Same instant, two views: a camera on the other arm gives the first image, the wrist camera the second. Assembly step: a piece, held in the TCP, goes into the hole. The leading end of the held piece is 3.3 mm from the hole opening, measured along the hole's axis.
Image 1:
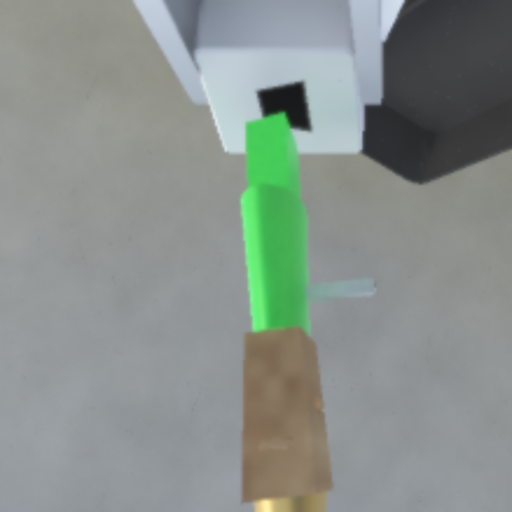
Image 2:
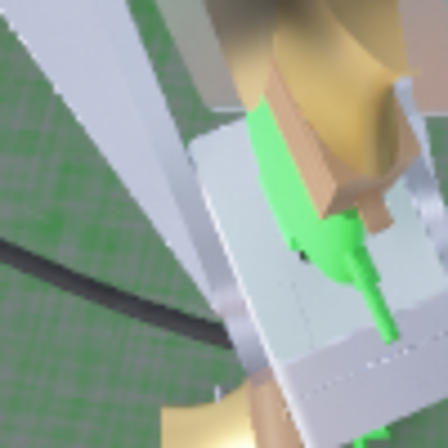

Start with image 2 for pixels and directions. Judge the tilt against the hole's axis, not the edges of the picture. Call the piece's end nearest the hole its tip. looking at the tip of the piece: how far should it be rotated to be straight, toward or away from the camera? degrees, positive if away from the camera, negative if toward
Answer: -9°
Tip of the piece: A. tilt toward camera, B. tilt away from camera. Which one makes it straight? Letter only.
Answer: A
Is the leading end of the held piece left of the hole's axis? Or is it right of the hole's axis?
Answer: Left
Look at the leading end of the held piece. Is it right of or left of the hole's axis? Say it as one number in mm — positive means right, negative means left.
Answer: -1.5
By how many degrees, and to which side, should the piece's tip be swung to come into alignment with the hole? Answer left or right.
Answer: 8 degrees, right
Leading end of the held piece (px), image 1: (270, 129)
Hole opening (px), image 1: (284, 107)
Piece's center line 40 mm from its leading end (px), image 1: (290, 479)
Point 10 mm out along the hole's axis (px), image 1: (278, 178)
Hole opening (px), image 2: (316, 213)
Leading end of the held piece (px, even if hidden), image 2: (298, 205)
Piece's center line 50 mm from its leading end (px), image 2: (336, 18)
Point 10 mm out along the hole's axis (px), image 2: (305, 174)
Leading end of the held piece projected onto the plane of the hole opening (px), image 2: (302, 218)
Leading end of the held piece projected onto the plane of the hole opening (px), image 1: (272, 107)
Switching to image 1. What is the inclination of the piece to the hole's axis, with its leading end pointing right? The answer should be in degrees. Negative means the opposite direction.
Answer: -8
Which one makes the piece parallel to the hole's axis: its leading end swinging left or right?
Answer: Right
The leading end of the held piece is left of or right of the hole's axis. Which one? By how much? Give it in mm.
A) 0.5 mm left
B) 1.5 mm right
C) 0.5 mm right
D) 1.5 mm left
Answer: D
